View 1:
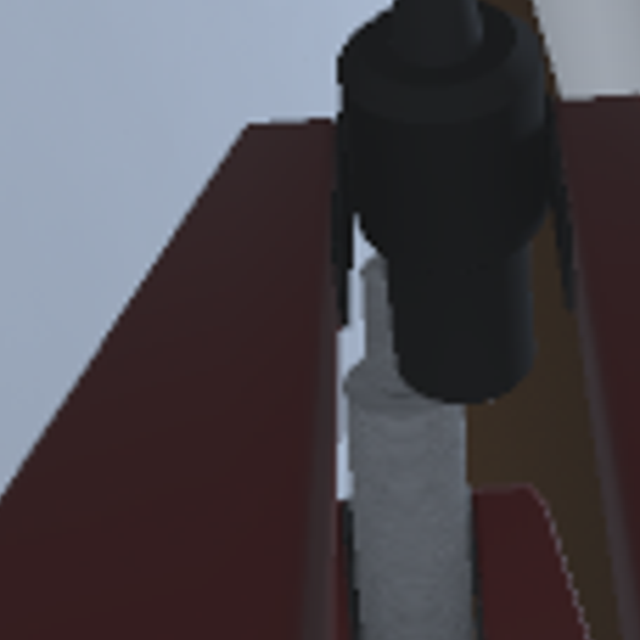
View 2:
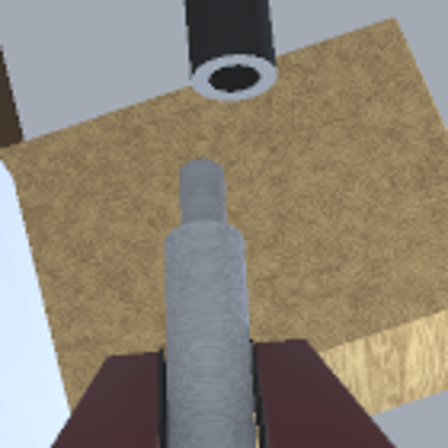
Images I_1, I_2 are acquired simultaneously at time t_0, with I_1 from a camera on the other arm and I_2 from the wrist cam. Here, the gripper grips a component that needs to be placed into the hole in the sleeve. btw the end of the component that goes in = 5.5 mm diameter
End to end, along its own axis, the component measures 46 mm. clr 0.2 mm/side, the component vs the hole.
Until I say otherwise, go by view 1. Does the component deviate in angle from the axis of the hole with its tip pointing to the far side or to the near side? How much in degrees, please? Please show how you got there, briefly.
Tip at (396, 260)
30 mm back along its center line: (414, 573)
If it were straight, that would be at (425, 523)
The difference has a component of 53.2 px to the near side
At about 9.55 px/mm, that's 53.2 / 9.55 = 5.6 mm
Its back end leans asin(5.6 / 30) = 11° that way, so its tip points to the far side
Answer: 11 degrees to the far side
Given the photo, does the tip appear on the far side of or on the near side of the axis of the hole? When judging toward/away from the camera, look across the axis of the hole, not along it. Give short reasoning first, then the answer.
View 1: tip at (396, 260), hole at (465, 353)
View 2: tip at (201, 168), hole at (234, 78)
Let g be the gap along the axis, d the offset away from view 1's camera, and s the offset to the right in view 1
s ≈ -4.3 mm
In view 1 it looks -7.4 mm out along the axis: 0.71 g - 0.71 d - 0.02 s = -7.4
In view 2 it looks 10.3 mm out along the axis: 0.86 g + 0.51 d + 0.03 s = 10.3
Solving: g = 3.7 mm, d = 14.2 mm
Answer: Far side
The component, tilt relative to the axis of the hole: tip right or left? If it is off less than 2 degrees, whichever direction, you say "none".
Right
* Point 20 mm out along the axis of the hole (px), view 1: (481, 544)
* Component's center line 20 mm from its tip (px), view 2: (207, 309)
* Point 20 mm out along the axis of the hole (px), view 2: (251, 242)
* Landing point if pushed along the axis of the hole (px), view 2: (199, 141)
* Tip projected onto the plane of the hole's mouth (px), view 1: (392, 223)
